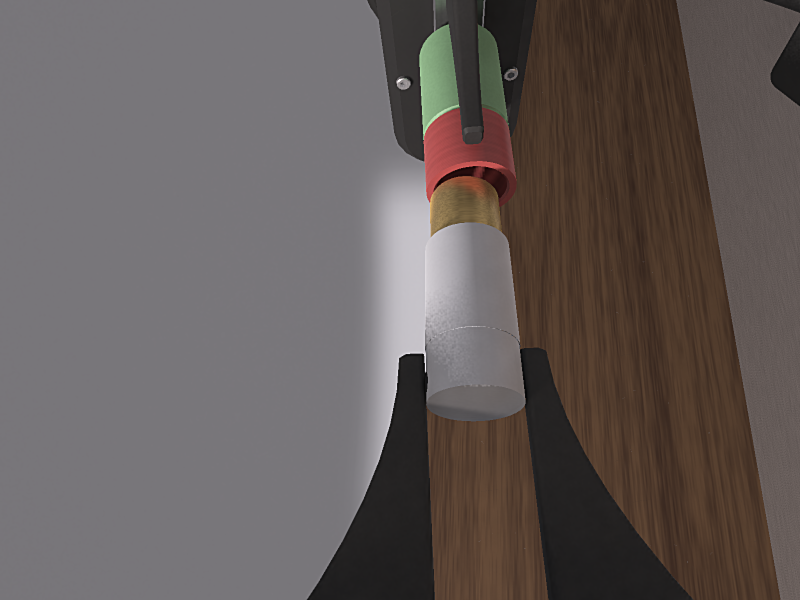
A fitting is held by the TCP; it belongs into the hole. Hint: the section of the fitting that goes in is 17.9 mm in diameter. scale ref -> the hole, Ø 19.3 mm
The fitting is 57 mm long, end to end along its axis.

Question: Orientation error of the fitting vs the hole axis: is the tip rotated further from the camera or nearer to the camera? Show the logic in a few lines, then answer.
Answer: If it were straight, the fitting would be seen about 55° from end-on
It's seen about 46° from end-on
Its tail end leans 55 - 46 = 9° nearer to the camera, so its tip points further from the camera
=> further
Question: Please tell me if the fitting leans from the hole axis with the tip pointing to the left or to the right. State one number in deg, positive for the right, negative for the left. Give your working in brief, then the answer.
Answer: Tip at x=463, y=199
50 mm back along its center line: x=473, y=372
If it were straight, that would be at x=480, y=384
The difference has a component of 5.1 px to the left
At about 4.63 px/mm, that's 5.1 / 4.63 = 1.1 mm
Its tail end leans asin(1.1 / 50) = 1° that way, so its tip points to the right
=> +1
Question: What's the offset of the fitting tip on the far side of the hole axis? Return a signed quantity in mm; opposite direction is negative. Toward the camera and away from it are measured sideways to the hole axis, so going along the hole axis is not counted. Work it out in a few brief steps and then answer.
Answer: Tip at x=463, y=199, hole at x=471, y=190
Gap along the axis ≈ 3.5 mm
Pushed straight in, it lands at x=462, y=188
Its miss has a component of 2.9 px nearer to the camera
Scale that way ≈ 2.24 px/mm
Offset = 2.9 / 2.24 = 1.3 mm
=> -1.3
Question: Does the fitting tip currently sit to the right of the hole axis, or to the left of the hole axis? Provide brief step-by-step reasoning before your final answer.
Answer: Tip at x=463, y=199, hole at x=471, y=190
Gap along the axis ≈ 3.5 mm
Pushed straight in, it lands at x=462, y=188
Its miss has a component of 8.1 px to the left
Scale that way ≈ 3.76 px/mm
Offset = 8.1 / 3.76 = 2.2 mm
=> left
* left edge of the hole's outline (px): x=435, y=195
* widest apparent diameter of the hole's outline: 72 px
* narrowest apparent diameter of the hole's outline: 43 px
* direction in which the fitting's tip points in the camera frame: [0.03, -0.84, 0.54]
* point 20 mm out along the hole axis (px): x=477, y=255
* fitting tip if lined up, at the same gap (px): x=472, y=201
